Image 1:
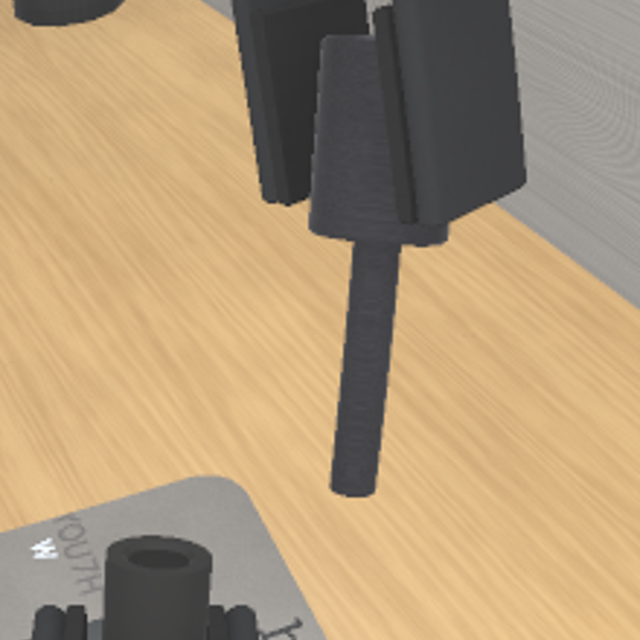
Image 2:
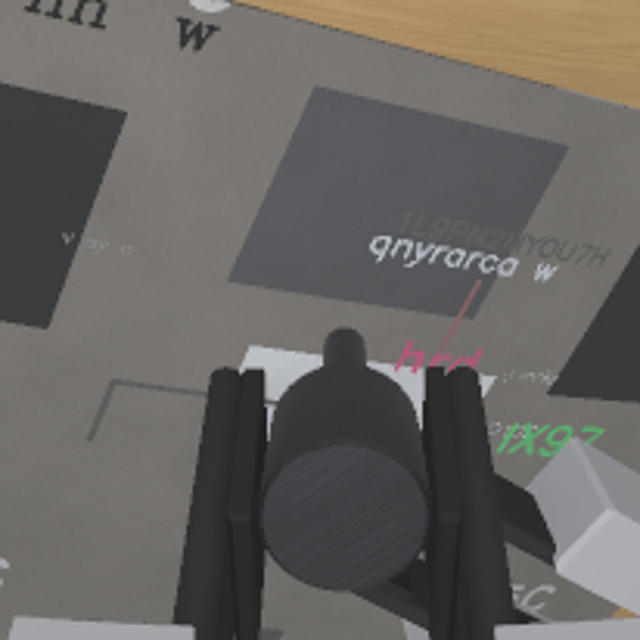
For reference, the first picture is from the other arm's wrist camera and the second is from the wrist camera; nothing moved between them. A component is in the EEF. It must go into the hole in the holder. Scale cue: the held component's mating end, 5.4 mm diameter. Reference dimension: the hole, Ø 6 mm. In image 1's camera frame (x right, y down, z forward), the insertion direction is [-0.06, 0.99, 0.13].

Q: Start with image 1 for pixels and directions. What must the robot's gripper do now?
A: Move the component 19.6 mm left and 22.6 mm towards the camera. Then slide it straight in.
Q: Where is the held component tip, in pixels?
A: [352, 490]
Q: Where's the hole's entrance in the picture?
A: [159, 554]
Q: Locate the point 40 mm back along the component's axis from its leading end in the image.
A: [385, 139]
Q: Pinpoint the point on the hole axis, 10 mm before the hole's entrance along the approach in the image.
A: [165, 456]
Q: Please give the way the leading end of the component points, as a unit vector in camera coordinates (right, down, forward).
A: [-0.06, 0.99, 0.13]
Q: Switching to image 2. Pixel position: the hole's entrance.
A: [361, 548]
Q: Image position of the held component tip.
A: [344, 346]
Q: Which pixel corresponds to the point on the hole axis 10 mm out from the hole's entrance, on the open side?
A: [361, 584]
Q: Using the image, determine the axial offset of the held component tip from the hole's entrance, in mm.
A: 0.8 mm
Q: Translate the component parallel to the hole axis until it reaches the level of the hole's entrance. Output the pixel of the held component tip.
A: [344, 344]
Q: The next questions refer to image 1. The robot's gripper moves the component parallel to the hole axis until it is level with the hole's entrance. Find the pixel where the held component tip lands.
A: [351, 497]
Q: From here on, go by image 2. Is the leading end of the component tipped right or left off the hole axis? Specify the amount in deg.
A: 0 degrees
